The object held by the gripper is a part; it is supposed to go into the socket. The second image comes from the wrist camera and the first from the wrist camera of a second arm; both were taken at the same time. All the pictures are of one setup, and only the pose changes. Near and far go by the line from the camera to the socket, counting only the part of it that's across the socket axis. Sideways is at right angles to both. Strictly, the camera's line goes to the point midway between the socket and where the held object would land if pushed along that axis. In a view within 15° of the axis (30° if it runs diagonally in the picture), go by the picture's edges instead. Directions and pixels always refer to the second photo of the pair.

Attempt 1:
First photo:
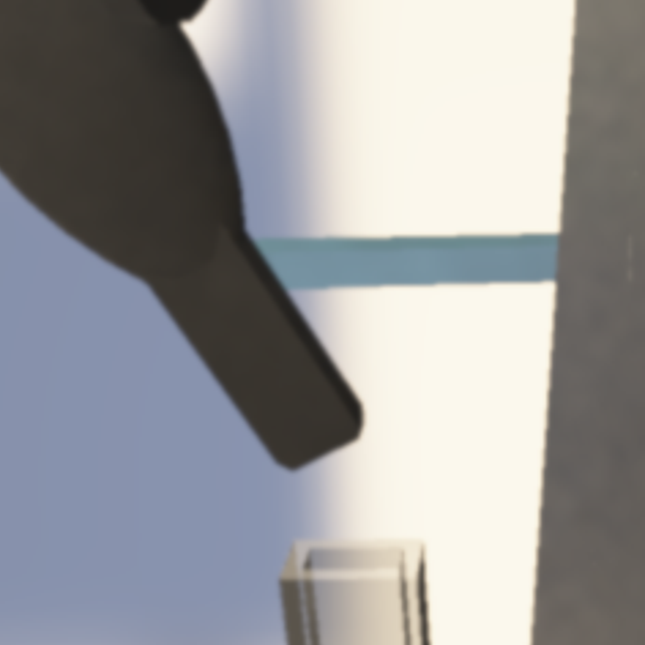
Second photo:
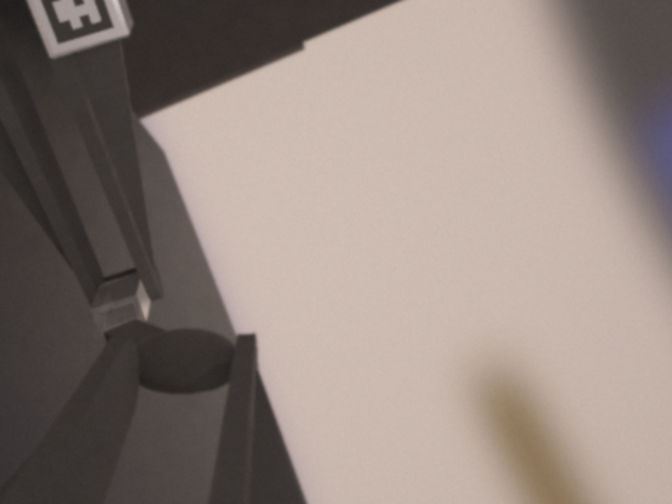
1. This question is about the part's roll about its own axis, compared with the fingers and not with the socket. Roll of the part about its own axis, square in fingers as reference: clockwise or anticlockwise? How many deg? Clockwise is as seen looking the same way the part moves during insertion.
16.2° anticlockwise
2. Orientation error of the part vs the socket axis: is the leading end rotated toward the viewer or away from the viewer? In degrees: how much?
18.6° away
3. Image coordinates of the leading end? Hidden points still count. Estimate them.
(120, 331)
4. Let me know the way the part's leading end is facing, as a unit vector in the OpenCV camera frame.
[-0.53, -0.01, 0.85]

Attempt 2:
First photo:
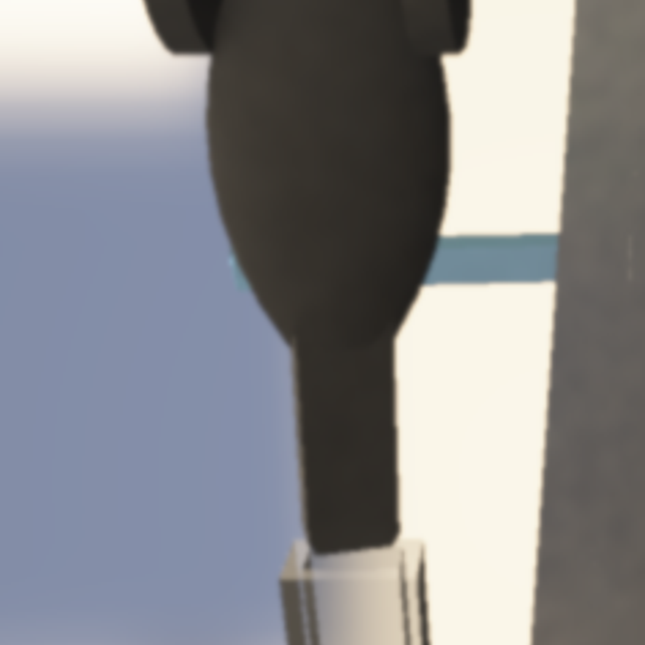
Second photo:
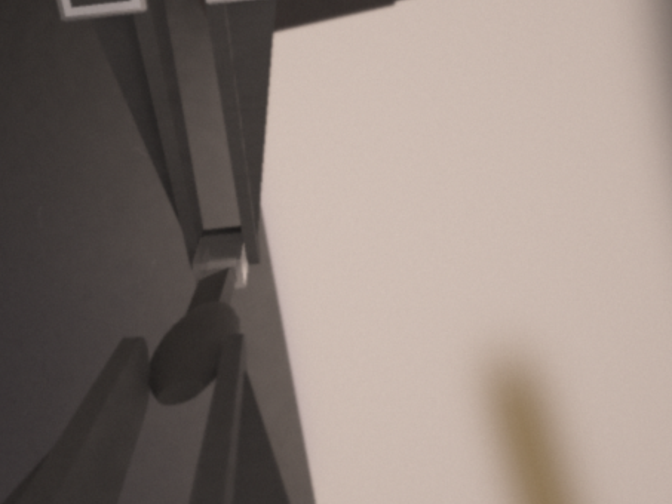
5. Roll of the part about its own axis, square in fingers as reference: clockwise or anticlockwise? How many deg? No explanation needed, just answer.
22.5° anticlockwise
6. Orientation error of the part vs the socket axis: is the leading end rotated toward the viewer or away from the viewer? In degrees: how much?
0.6° toward
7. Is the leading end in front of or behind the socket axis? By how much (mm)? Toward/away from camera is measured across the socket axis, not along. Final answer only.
0.0 mm
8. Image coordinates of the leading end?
(218, 278)
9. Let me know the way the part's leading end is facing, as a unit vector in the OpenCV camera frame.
[0.04, -0.31, 0.95]

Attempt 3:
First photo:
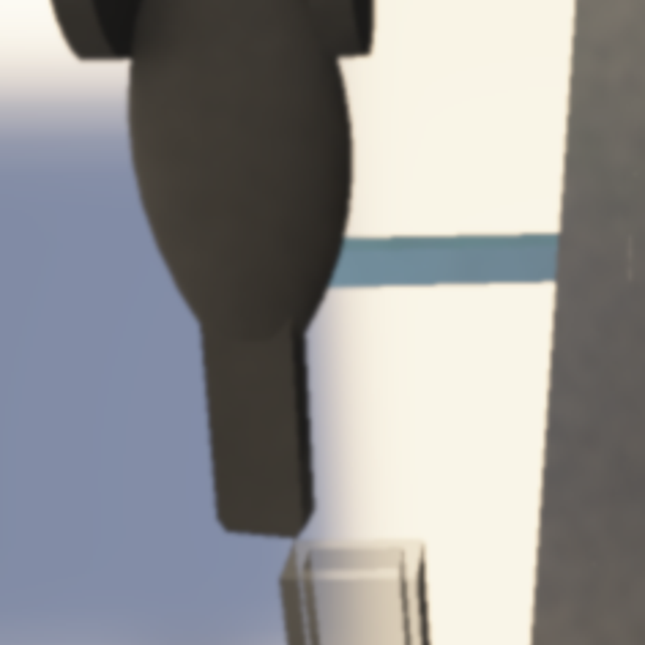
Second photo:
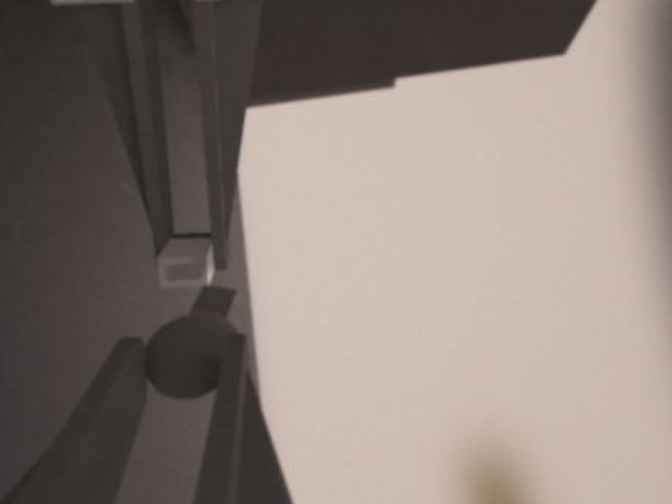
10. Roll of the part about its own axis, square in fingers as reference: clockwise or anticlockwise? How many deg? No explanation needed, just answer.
8.8° clockwise
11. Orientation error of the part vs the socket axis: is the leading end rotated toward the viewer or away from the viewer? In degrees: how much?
1.8° toward
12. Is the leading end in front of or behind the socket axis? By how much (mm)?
1.3 mm behind
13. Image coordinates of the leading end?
(220, 293)
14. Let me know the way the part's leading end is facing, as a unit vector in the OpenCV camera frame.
[0.05, -0.22, 0.97]

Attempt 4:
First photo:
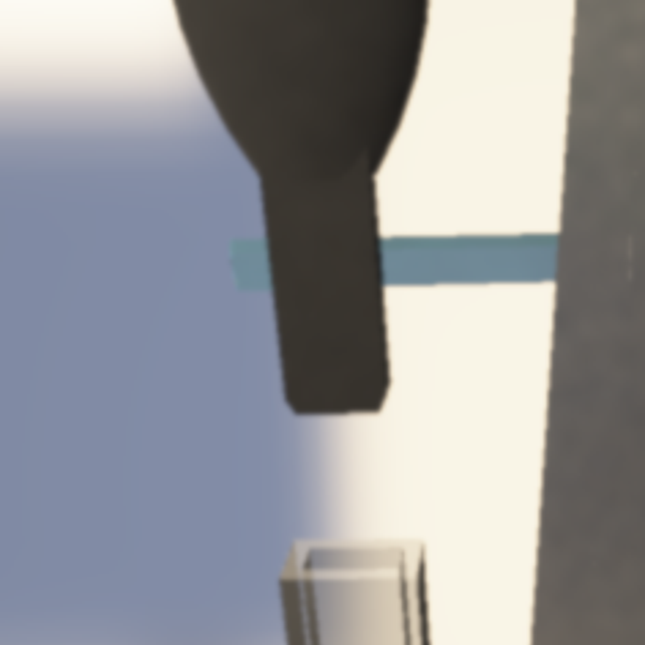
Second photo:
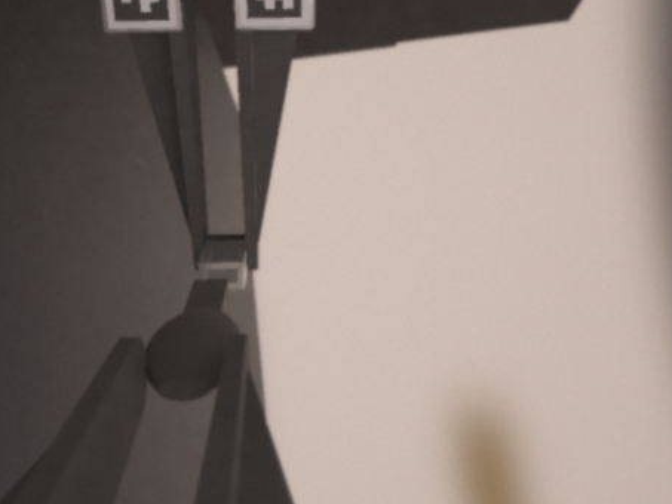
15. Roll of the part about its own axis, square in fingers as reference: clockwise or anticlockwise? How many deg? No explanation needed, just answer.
0.0°
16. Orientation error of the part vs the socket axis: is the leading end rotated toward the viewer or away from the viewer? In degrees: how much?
0.0°
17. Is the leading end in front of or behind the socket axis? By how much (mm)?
2.9 mm in front
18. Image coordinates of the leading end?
(212, 284)
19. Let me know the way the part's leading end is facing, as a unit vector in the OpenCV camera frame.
[0.00, -0.27, 0.96]
